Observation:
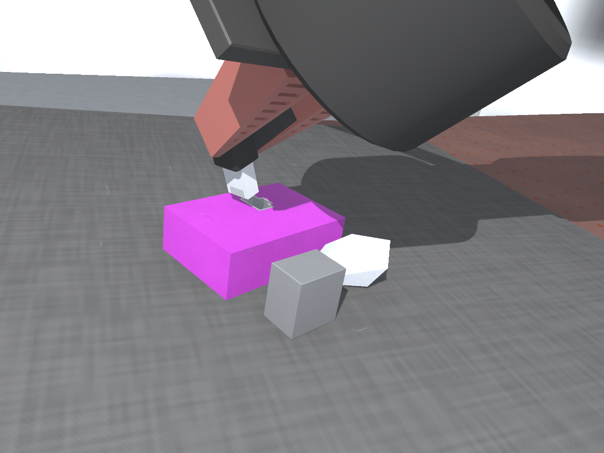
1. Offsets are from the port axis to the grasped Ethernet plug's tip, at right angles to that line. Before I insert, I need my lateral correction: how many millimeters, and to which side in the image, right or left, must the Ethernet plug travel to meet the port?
6.1 mm, right
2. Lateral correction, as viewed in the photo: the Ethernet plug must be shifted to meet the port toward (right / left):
Right
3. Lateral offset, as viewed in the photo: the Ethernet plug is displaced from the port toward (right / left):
Left
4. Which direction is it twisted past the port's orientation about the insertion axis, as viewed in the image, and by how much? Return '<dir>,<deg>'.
counterclockwise,7
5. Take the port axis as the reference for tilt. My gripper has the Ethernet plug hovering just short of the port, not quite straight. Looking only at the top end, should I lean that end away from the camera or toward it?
Away from the camera.
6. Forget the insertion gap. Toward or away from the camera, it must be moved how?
Away from the camera
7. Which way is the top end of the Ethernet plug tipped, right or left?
It's tipped left.
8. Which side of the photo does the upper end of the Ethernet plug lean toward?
The left.
